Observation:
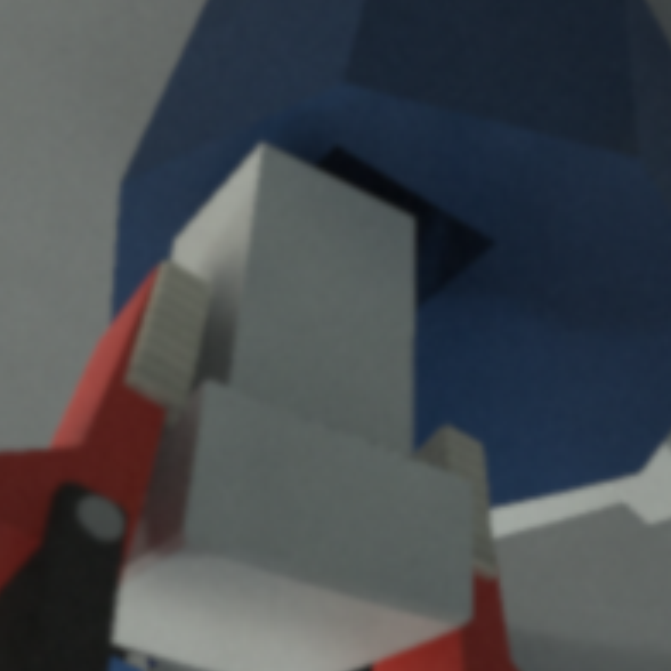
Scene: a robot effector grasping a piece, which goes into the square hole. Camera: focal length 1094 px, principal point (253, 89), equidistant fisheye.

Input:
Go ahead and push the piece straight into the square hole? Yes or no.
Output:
No. Swing the piece's back end 7° left and 3° to the near side, pivoting on its tip. Shift the piece 11.0 mm right and 4.5 mm to the far side. Then push it straight in.
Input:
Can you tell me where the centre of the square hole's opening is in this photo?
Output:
(362, 247)
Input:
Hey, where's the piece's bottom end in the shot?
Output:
(292, 223)
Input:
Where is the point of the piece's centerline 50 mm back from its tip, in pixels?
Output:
(259, 535)
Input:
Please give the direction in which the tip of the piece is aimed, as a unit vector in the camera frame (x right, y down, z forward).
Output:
[0.10, -0.66, 0.74]
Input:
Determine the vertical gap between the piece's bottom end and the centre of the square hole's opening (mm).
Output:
3.0 mm
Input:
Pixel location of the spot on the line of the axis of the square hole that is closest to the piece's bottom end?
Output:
(359, 261)
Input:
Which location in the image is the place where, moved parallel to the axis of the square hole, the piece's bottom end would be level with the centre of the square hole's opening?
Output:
(296, 209)
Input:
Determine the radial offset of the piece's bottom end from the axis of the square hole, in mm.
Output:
11.9 mm
